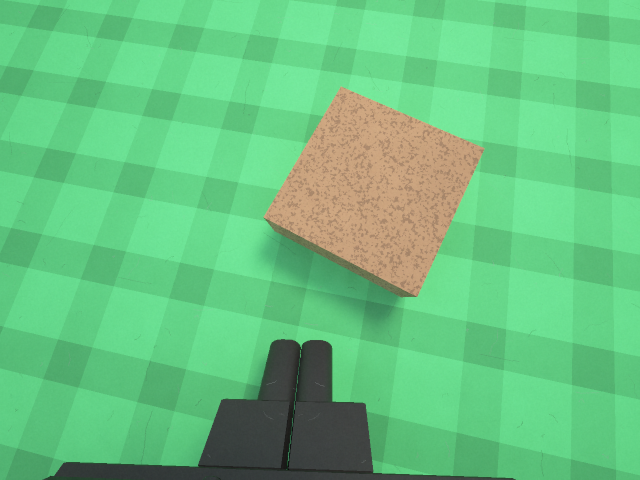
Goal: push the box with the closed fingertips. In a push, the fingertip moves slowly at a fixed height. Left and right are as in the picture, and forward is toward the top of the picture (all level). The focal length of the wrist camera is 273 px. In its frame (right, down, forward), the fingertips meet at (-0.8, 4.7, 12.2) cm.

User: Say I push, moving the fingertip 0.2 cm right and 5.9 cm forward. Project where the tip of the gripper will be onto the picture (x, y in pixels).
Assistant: (307, 216)

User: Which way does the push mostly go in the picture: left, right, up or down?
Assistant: up

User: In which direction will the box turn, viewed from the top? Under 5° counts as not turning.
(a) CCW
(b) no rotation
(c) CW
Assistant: c

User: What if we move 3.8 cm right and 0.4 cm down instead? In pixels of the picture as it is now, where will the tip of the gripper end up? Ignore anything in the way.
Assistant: (384, 343)

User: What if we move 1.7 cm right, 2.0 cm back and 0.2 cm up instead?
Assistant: (340, 396)
